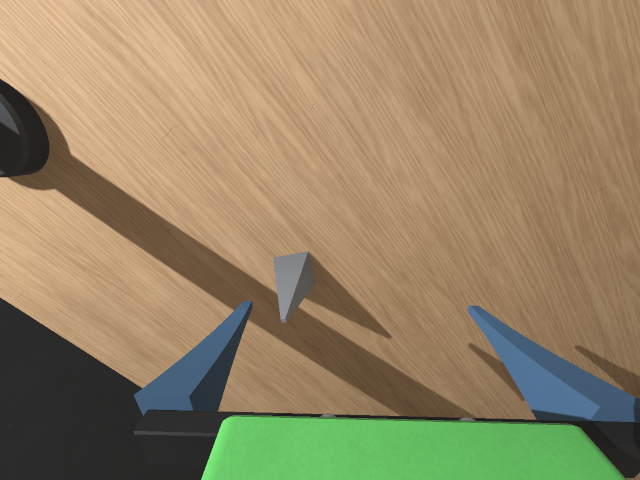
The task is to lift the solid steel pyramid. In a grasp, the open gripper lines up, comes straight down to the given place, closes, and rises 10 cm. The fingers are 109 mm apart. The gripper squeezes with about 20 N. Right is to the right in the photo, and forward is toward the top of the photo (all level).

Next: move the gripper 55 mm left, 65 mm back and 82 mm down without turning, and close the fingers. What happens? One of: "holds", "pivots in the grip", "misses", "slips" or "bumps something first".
holds
